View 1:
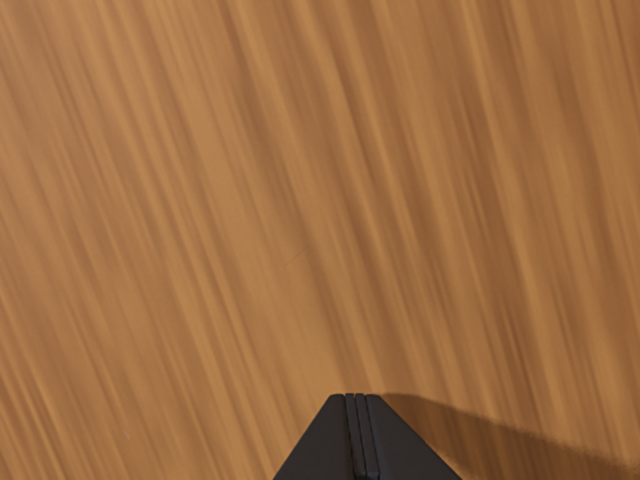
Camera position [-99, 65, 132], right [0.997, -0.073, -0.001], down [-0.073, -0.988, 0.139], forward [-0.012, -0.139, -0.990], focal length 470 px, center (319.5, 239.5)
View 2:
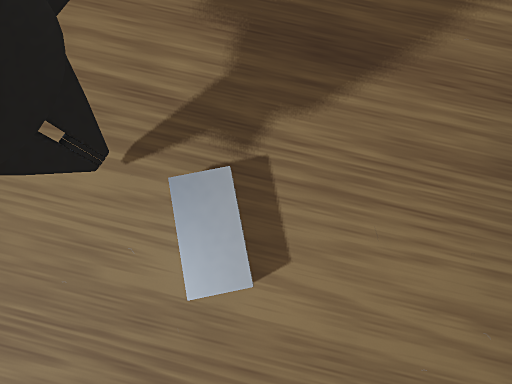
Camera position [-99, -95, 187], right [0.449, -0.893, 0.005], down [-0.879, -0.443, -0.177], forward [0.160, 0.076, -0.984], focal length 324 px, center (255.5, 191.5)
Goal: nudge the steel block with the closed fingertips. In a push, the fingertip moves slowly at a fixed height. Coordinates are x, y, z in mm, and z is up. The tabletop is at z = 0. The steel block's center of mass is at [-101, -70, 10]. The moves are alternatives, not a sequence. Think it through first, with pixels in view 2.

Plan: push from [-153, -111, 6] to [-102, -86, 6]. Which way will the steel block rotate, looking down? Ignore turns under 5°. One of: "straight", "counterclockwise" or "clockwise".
Center of mass: [212, 231]
Path: [236, 359] to [238, 247]
Looking along the push, its line passes 14 mm right of the center of mass.
Pushing on the right turns it counterclockwise.
Answer: counterclockwise

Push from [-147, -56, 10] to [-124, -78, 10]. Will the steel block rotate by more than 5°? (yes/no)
Center of mass: [212, 231]
Path: [147, 298] to [205, 278]
Looking along the push, its line passes 22 mm right of the center of mass.
Pushing on the right turns it counterclockwise.
Answer: yes
